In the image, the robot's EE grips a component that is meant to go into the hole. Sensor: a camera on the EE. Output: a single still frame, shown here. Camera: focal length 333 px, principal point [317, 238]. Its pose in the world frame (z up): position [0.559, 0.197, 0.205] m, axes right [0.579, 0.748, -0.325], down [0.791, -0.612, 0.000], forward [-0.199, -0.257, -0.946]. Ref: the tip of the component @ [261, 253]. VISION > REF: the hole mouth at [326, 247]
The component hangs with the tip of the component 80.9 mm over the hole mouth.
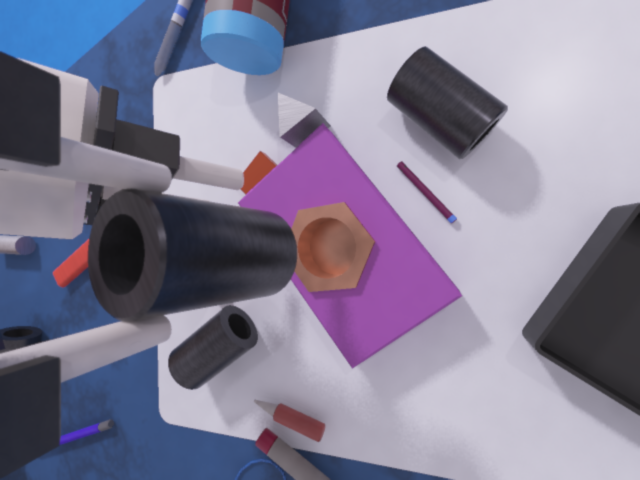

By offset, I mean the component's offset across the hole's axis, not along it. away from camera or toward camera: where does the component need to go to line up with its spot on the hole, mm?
toward camera, 5 mm
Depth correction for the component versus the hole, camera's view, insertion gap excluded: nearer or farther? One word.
nearer
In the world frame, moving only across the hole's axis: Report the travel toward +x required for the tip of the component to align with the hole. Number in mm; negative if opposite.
3
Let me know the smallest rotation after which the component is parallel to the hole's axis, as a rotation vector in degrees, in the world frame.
[-8, 8, 0]
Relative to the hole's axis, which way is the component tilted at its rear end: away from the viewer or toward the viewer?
away
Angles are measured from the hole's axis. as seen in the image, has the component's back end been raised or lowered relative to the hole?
it's been raised.
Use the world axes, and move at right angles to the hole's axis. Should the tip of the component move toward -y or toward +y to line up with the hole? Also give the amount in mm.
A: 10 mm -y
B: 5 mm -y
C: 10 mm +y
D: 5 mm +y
D
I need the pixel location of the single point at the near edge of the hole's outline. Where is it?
[355, 245]
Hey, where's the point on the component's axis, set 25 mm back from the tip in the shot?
[220, 253]
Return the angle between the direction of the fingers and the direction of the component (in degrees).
12
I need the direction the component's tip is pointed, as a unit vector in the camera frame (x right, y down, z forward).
[0.50, 0.04, 0.86]
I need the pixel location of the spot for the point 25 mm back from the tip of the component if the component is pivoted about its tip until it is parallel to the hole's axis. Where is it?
[230, 256]
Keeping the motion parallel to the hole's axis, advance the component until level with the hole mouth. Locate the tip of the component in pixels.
[318, 248]
